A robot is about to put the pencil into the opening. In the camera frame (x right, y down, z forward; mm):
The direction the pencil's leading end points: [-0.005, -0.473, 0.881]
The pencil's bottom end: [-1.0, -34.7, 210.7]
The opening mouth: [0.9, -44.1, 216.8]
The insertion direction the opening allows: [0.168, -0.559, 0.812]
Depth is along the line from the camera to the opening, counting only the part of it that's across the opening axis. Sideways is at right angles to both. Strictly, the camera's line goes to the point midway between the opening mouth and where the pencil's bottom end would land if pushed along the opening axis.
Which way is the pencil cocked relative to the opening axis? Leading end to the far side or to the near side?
far side
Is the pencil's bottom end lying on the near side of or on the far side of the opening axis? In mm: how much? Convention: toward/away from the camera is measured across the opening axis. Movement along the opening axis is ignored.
4 mm to the far side
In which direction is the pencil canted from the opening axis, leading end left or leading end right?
left
